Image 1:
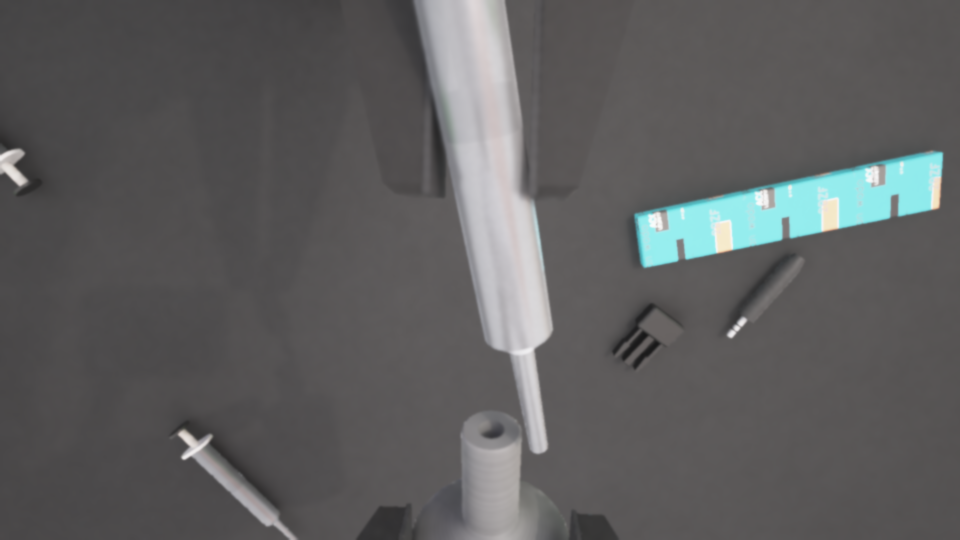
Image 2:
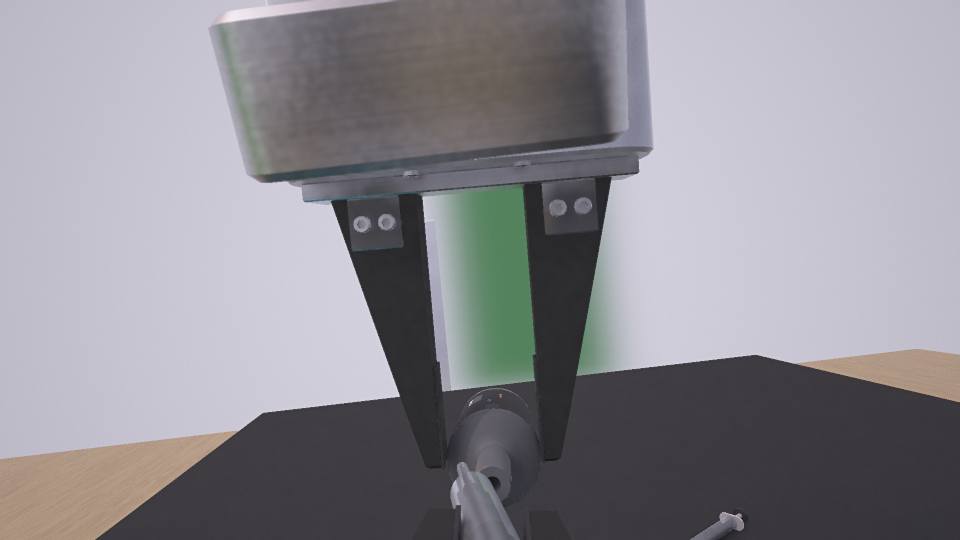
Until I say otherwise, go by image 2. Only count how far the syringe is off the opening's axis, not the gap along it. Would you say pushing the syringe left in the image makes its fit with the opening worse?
Yes
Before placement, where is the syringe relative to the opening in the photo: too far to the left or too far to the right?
It's too far to the left.
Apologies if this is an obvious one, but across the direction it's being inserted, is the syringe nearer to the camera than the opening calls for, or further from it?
nearer
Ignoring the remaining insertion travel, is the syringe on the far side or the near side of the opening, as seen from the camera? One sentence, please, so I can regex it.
It is on the near side.
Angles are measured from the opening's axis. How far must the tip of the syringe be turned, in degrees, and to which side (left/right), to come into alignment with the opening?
10 degrees, right
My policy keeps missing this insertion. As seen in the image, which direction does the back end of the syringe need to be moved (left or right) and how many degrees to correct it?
Left, 10 degrees
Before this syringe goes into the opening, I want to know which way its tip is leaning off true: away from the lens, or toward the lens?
Away from the lens
